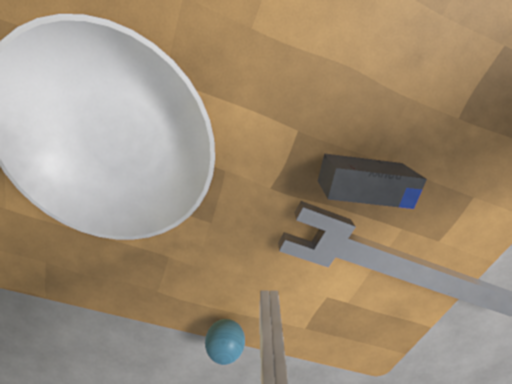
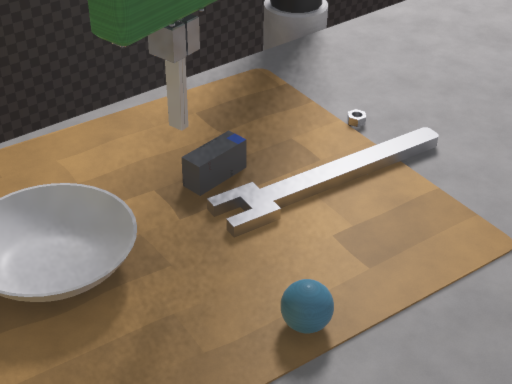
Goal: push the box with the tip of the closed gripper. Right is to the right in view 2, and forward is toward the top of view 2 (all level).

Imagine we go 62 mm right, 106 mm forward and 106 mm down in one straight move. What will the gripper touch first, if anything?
The box
